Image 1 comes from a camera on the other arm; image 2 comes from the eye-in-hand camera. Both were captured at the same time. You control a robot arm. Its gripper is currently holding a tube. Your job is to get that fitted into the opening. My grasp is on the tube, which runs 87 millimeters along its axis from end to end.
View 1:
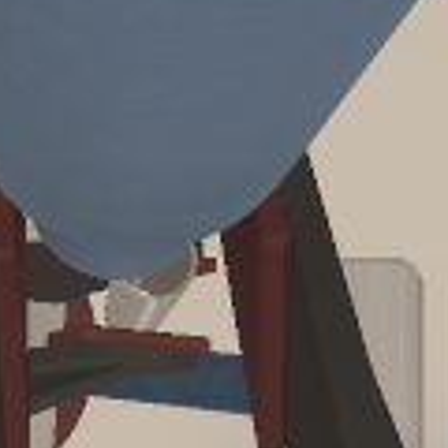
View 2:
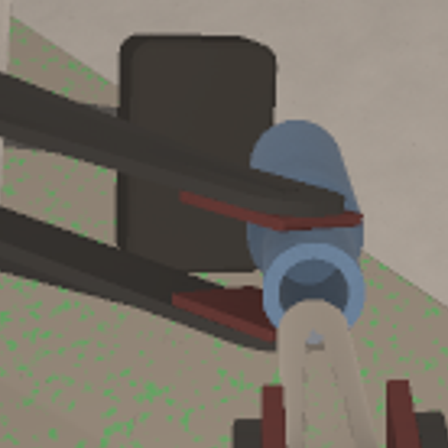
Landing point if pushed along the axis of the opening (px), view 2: (304, 260)
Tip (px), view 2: (313, 334)

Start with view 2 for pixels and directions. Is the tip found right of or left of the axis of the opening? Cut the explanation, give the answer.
Left
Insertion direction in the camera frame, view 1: [-0.01, -0.24, -0.97]
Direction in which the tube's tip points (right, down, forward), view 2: [0.00, -0.25, 0.97]
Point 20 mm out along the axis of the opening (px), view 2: (318, 326)
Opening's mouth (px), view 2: (313, 293)
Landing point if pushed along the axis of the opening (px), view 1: (177, 206)
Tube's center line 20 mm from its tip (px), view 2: (320, 380)
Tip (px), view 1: (156, 260)
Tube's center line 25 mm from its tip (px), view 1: (147, 279)

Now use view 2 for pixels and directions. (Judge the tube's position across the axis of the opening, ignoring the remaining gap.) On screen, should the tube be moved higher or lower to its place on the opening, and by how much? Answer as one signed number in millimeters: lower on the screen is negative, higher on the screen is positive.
-5.0 mm

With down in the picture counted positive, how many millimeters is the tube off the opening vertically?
-5.0 mm
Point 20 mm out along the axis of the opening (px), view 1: (114, 216)

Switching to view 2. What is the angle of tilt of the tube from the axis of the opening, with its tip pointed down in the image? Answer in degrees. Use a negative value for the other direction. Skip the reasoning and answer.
0
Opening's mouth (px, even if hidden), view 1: (118, 186)

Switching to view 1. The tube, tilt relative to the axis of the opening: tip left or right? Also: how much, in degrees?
0 deg
